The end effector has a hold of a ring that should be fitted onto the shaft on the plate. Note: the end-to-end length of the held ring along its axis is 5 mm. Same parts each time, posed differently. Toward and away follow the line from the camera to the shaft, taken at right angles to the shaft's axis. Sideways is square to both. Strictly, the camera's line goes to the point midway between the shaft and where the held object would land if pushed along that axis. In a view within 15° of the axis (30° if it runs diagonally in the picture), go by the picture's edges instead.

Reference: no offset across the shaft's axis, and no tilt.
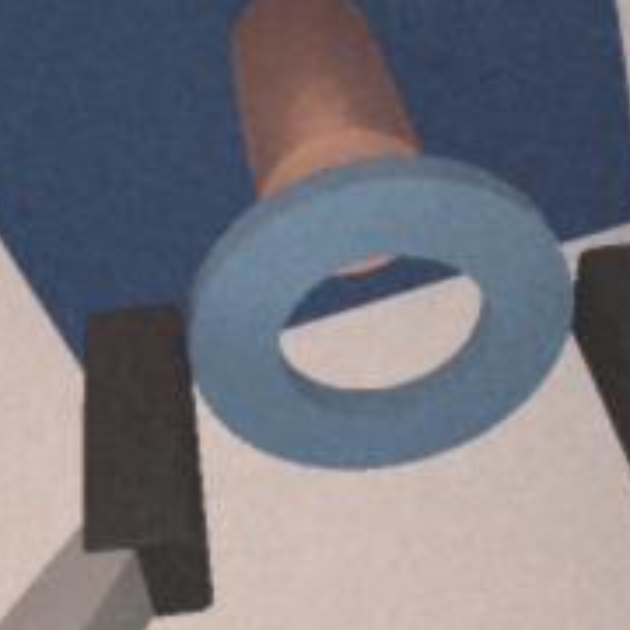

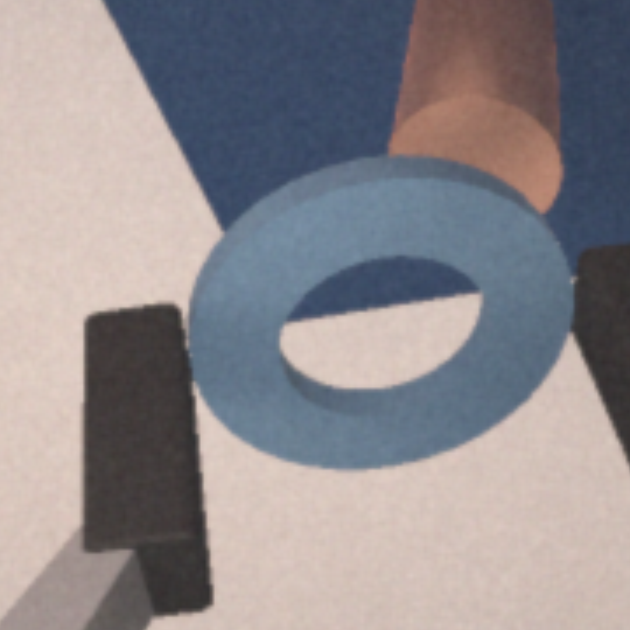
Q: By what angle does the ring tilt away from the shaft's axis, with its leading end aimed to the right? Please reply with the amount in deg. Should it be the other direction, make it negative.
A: -17
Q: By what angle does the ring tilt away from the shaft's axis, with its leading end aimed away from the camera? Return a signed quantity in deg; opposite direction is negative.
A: 2

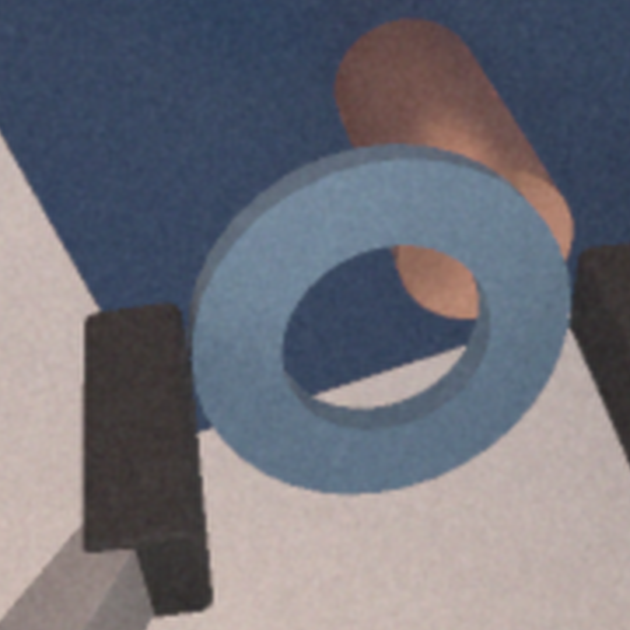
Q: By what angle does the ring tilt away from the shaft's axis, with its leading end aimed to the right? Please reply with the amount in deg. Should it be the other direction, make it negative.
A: -6
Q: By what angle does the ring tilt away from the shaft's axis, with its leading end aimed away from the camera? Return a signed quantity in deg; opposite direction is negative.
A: 6

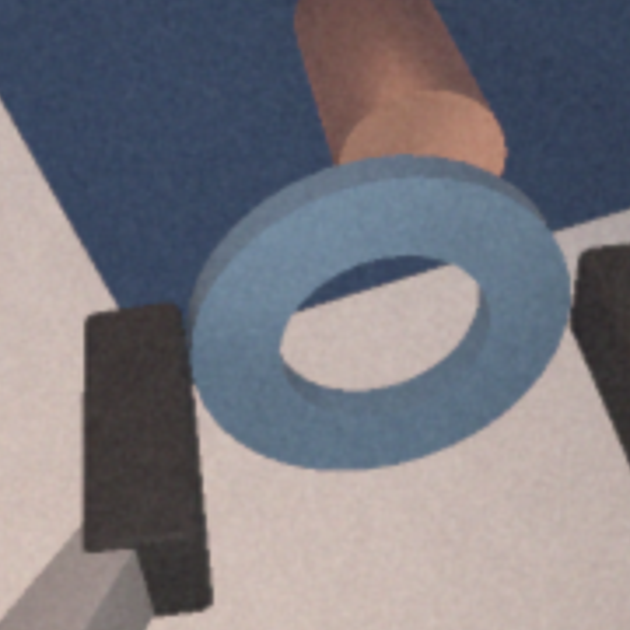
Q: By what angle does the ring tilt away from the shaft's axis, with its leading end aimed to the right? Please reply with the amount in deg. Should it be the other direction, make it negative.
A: -3

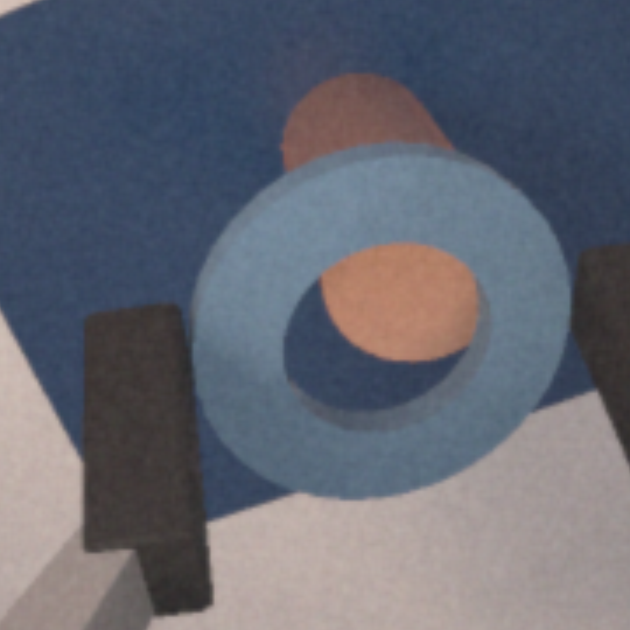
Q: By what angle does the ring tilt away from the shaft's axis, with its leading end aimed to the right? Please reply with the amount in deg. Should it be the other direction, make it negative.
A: -5
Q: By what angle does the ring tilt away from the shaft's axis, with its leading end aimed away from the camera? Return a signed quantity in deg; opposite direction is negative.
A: -2

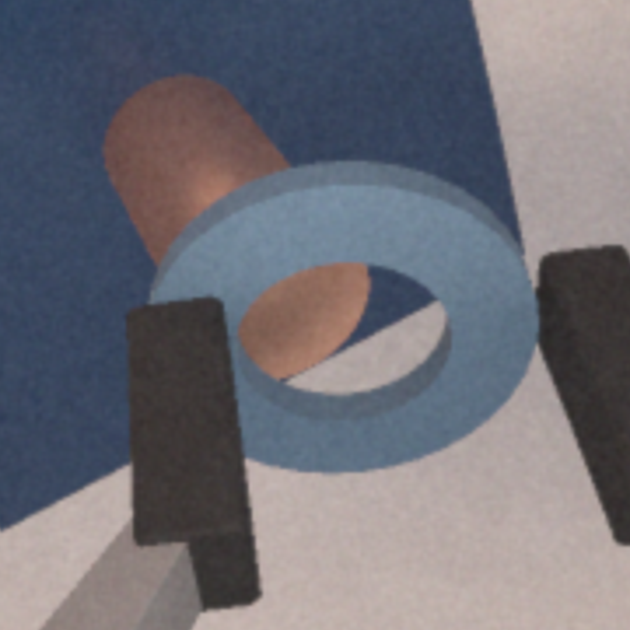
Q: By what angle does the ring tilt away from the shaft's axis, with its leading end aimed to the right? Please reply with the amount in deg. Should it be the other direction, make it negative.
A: 20

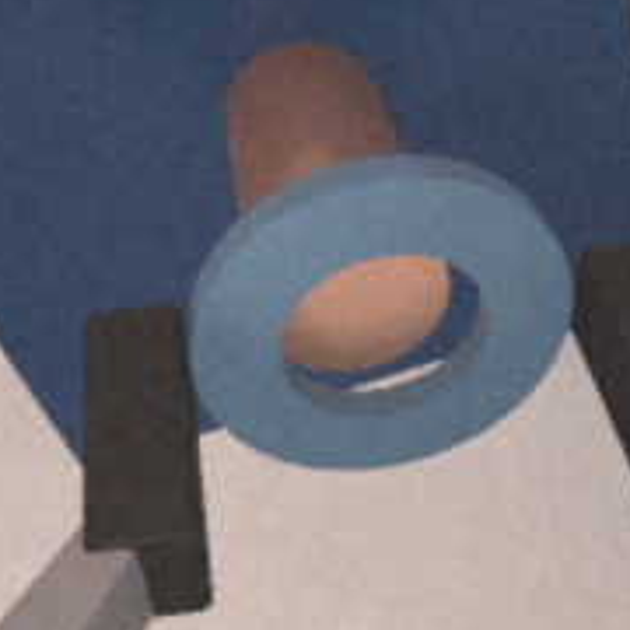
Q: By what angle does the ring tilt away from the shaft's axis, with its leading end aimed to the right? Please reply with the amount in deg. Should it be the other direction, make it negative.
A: -1
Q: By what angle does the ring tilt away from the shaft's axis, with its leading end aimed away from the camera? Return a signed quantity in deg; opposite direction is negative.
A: -2

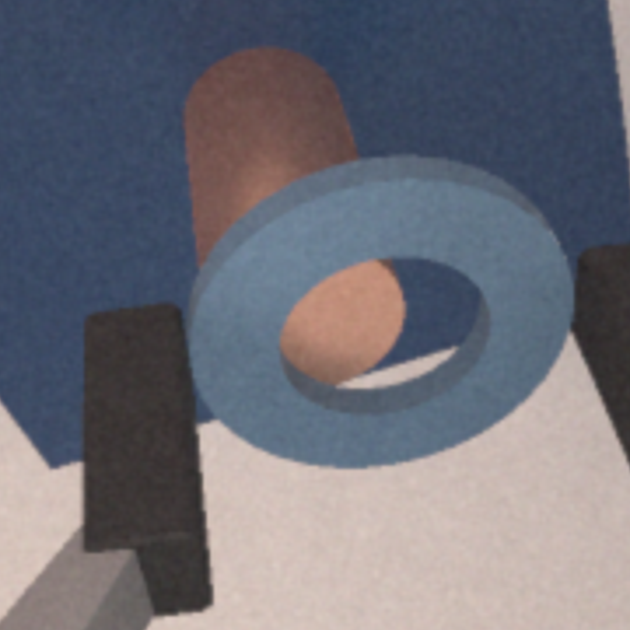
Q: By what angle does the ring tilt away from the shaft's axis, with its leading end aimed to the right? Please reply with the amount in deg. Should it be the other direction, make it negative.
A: 0
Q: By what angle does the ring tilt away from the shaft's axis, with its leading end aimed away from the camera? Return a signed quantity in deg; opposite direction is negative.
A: 0
